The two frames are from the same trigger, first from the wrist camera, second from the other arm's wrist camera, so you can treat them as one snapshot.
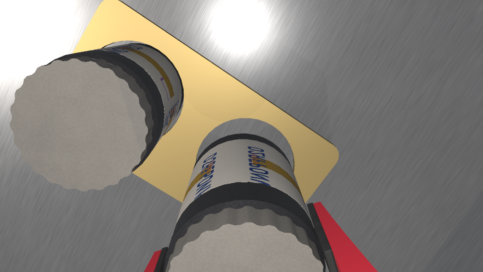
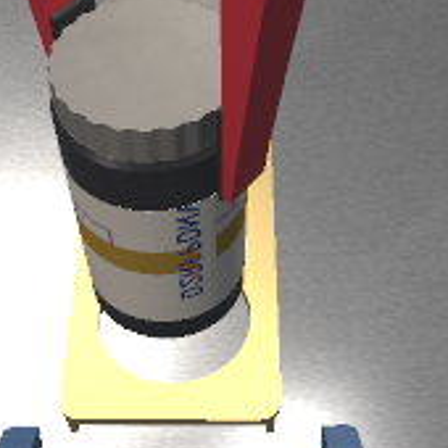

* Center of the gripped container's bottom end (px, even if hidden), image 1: (242, 181)
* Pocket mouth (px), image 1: (245, 166)
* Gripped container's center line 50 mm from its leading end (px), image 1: (243, 221)
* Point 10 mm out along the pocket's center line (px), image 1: (245, 171)
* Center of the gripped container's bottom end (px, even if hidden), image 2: (168, 276)
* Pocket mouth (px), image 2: (174, 315)
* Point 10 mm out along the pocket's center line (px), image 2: (173, 302)
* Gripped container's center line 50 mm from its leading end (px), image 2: (160, 192)
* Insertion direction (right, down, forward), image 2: [0.00, 0.54, 0.84]
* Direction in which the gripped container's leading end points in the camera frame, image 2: [0.00, 0.54, 0.84]
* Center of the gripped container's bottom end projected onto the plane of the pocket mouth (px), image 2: (172, 312)
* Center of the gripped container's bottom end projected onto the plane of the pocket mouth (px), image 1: (242, 166)
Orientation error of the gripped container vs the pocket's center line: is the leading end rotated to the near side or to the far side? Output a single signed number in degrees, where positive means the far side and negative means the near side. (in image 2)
0
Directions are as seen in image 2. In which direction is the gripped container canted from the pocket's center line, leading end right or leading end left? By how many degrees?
0°
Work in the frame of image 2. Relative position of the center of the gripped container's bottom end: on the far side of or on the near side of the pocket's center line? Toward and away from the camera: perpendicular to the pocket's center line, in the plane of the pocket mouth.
Far side
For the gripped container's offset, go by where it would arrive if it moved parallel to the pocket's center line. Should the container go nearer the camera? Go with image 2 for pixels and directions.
Yes
